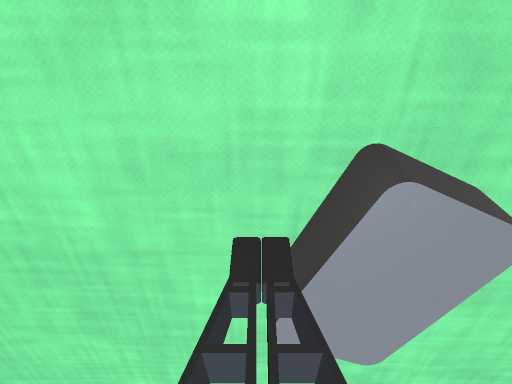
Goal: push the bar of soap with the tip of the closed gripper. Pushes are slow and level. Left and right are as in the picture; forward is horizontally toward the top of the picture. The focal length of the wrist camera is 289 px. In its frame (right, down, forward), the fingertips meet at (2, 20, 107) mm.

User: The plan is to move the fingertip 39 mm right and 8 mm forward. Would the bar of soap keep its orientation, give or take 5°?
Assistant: No.

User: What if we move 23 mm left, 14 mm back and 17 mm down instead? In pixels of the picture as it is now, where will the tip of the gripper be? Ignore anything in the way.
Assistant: (208, 242)
